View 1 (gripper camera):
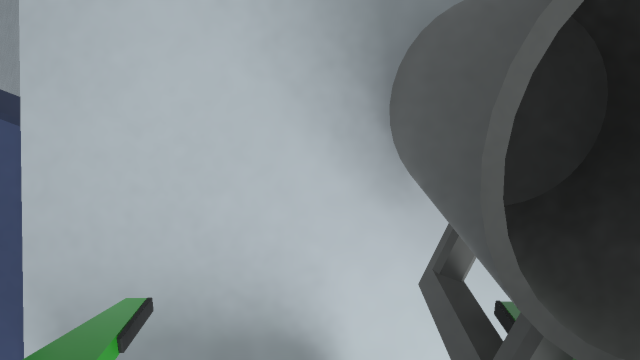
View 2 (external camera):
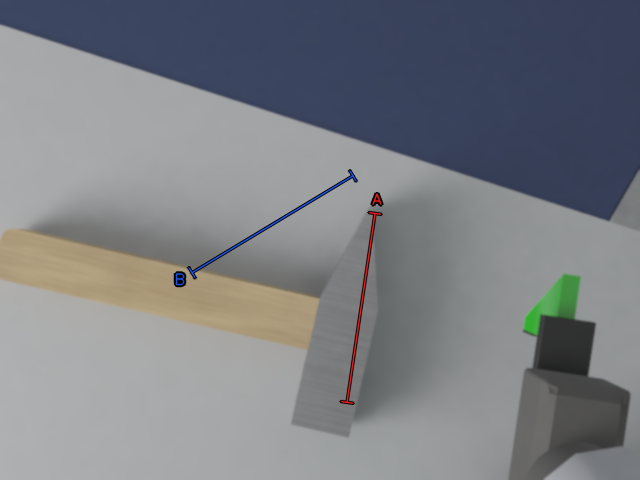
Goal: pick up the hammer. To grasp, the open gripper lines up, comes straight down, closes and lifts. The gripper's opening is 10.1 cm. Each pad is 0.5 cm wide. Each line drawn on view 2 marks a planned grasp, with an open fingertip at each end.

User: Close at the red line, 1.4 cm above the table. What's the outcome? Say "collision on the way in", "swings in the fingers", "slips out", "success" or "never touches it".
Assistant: collision on the way in
